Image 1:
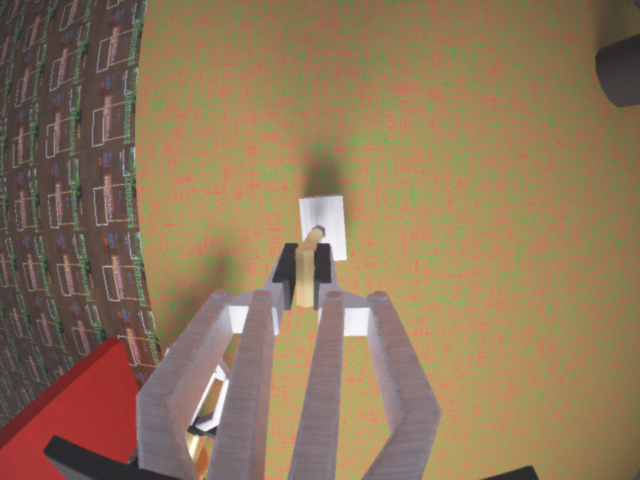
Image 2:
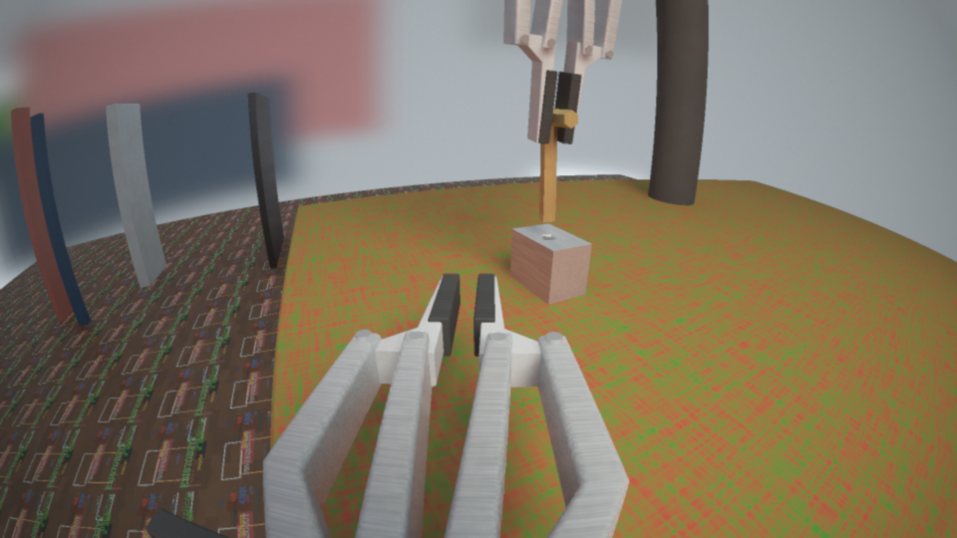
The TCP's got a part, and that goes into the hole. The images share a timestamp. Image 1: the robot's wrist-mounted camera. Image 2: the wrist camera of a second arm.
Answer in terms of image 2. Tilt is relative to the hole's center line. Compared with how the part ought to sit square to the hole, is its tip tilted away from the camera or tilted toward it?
Away from the camera

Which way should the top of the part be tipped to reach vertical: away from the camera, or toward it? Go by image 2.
away

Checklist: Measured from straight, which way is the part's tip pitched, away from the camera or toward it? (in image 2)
The tip is pitched 2° away from the camera.

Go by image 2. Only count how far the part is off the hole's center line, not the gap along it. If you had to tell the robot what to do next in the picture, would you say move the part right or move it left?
I'd say move it right.

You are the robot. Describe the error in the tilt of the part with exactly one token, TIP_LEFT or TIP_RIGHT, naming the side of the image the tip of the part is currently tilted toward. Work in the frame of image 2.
TIP_RIGHT

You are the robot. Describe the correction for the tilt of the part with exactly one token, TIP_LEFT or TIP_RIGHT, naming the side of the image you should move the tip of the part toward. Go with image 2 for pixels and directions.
TIP_LEFT

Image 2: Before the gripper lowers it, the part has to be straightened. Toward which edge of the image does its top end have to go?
Right
